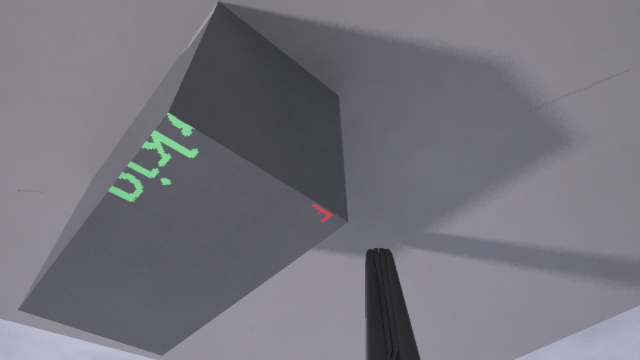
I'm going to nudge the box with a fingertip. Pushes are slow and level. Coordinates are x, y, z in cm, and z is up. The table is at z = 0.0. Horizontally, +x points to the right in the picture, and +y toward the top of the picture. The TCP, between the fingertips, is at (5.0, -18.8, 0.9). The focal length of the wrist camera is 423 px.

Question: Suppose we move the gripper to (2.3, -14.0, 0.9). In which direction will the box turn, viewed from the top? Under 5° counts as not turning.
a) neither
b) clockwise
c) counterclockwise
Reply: c

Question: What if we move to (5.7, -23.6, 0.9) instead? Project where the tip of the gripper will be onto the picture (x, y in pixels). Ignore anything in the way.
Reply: (384, 333)
